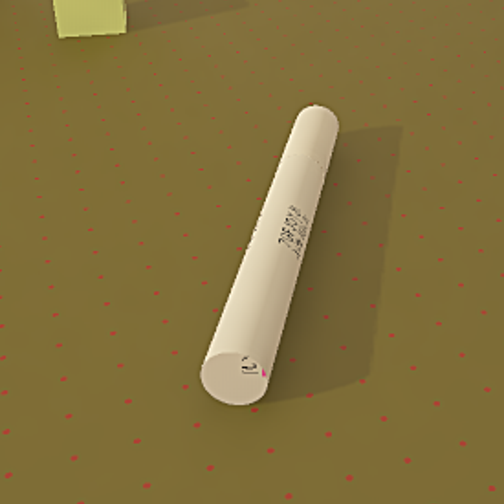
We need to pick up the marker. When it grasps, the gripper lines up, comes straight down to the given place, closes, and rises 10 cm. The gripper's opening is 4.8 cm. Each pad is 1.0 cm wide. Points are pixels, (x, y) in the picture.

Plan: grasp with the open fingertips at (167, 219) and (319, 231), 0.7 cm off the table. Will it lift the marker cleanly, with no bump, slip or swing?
Yes.
